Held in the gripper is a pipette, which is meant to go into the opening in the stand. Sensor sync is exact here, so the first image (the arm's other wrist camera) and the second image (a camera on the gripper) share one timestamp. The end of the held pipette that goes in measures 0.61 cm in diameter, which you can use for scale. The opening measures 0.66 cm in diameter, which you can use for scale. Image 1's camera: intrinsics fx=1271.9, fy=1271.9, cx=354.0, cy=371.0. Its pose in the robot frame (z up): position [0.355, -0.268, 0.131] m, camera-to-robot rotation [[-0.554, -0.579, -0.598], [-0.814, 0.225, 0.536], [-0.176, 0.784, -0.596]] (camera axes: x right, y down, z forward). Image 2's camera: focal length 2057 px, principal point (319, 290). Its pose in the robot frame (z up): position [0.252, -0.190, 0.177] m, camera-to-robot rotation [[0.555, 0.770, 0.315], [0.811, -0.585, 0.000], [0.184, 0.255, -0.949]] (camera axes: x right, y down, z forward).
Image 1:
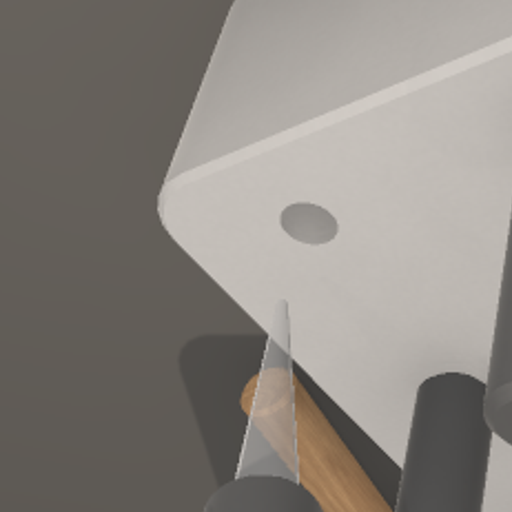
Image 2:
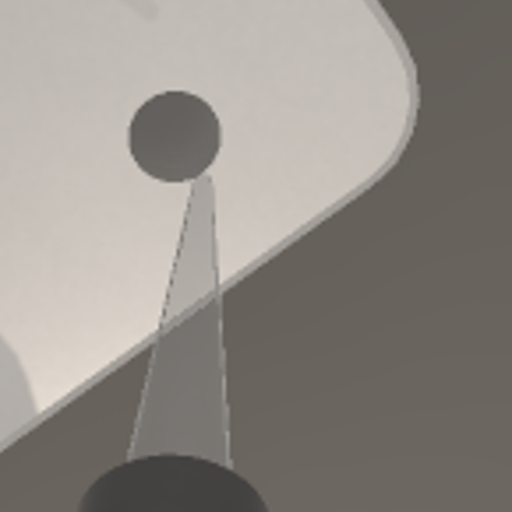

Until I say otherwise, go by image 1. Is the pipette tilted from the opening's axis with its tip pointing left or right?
Left

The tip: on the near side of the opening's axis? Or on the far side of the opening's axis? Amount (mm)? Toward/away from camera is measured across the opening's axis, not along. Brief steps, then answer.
Image 1: tip at (282, 304), opening at (309, 224)
Image 2: tip at (203, 180), opening at (175, 137)
Let g be the gap along the axis, d the offset away from image 1's camera, and s the offset to the right in image 1
s ≈ -0.5 mm
In image 1 it looks 8.8 mm out along the axis: 0.74 g + 0.68 d = 8.8
In image 2 it looks 3.4 mm out along the axis: 0.22 g - 0.71 d - 0.67 s = 3.4
Solving: g = 12.3 mm, d = -0.5 mm
Final answer: 0.5 mm to the near side

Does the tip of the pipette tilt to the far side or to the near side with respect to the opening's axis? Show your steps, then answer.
If it were straight, the pipette would be seen about 51° from end-on
It's seen about 31° from end-on
Its tail end leans 51 - 31 = 20° to the near side, so its tip points to the far side
Final answer: Far side
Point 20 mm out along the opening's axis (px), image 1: (270, 364)
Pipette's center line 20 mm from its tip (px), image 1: (272, 416)
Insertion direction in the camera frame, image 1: [0.18, -0.78, 0.60]
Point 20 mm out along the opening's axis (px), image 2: (213, 196)
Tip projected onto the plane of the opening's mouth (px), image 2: (180, 144)
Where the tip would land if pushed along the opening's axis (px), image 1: (305, 219)

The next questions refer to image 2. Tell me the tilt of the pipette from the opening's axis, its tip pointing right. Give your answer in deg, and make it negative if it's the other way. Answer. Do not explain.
10

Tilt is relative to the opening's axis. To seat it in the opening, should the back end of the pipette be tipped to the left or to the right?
right
